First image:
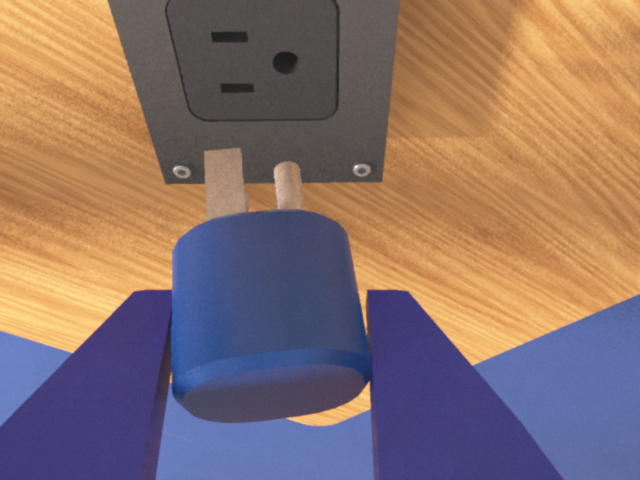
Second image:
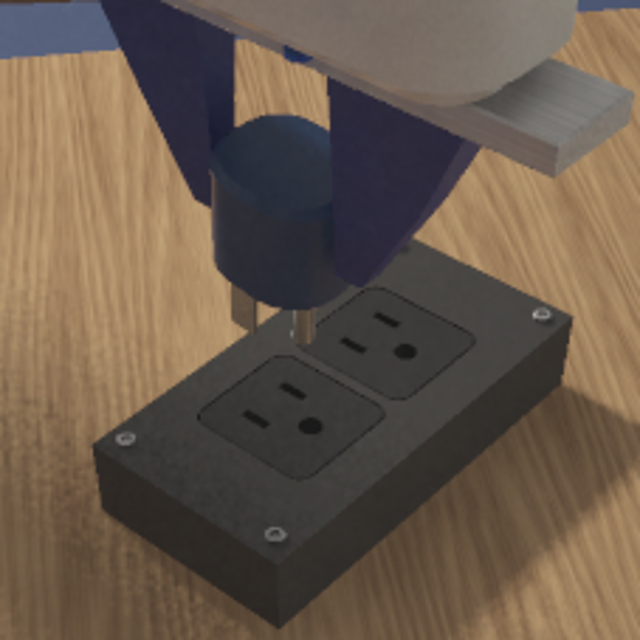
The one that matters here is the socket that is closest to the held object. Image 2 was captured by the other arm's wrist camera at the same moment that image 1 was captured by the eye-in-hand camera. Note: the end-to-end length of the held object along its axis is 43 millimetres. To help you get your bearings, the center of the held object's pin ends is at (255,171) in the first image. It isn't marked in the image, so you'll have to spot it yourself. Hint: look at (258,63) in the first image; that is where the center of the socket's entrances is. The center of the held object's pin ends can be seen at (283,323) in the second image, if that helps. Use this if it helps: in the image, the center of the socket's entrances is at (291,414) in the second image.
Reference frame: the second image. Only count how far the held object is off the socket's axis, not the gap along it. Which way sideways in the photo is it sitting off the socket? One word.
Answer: left
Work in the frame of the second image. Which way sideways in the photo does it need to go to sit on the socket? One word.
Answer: right
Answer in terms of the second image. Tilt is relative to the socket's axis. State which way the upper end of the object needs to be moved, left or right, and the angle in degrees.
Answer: Left, 2 degrees
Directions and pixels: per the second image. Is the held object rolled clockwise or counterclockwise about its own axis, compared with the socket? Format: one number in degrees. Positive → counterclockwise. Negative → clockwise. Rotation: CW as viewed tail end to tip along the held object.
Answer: -1
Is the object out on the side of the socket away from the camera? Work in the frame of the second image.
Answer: No
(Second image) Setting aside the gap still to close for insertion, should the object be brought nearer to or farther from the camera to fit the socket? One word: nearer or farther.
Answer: farther
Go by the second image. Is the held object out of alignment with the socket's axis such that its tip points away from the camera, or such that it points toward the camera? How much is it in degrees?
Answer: away, 8°
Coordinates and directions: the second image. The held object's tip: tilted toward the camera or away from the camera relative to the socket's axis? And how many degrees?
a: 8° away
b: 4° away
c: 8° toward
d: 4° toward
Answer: a
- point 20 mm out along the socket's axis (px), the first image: (251,128)
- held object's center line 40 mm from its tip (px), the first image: (273,377)
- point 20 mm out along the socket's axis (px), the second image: (290,345)
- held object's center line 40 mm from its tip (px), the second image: (288,173)
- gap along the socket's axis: 28.2 mm
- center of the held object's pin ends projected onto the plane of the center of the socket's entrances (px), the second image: (284,423)
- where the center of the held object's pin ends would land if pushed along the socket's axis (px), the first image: (263,76)
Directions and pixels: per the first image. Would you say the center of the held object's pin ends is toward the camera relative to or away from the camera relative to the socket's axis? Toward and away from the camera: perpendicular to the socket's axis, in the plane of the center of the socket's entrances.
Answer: away
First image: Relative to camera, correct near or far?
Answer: Near
